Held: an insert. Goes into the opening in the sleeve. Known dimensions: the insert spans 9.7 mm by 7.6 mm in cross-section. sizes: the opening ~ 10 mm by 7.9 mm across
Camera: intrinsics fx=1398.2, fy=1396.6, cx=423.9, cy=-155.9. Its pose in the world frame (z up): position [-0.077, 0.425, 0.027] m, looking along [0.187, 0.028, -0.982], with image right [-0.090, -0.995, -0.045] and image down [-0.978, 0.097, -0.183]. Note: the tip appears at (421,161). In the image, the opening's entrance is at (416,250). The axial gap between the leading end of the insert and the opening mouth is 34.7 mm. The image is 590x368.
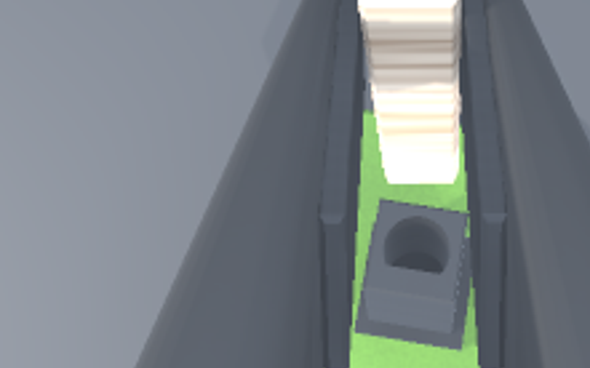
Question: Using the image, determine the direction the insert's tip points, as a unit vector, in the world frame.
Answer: [-0.31, 0.05, -0.95]
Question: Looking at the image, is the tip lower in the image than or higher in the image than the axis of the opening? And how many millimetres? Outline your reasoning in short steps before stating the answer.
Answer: Tip at (421,161), opening at (416,250)
Gap along the axis ≈ 34.7 mm
Pushed straight in, it lands at (420,227)
Its miss has a component of 22.7 px up in the image
Scale that way ≈ 6.78 px/mm
Offset = 22.7 / 6.78 = 3.3 mm
Answer: higher, 3.3 mm
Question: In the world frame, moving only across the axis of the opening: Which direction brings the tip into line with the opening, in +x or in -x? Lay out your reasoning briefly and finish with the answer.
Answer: Move right ≈ -0.6 mm, along [-0.09, -0.99, -0.05]
Move down in the image ≈ 3.3 mm, along [-0.95, 0.07, 0.31]
x: -0.6 × -0.09 + 3.3 × -0.95 = -3.1 mm
Answer: -x
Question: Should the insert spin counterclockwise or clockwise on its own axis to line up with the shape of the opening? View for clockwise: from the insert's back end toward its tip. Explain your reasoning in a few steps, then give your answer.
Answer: Across its tip, its midline runs from (383,162) to (459,161)
Matched to the opening, that would run from (384,156) to (458,167)
So it's rolled about 10° counterclockwise
Answer: clockwise
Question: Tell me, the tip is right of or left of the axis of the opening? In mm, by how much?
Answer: right, 0.6 mm
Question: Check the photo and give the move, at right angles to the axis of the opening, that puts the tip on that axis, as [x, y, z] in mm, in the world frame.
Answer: [-3.1, 0.8, 1.1]
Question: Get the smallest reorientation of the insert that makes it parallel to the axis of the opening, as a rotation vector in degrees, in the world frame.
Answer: [1, 0, 0]
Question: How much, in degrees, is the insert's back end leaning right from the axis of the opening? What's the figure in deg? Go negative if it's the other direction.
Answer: -1
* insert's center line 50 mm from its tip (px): (410,13)
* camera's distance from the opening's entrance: 21.6 cm
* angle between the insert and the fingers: 49°
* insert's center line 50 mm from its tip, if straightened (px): (423,15)
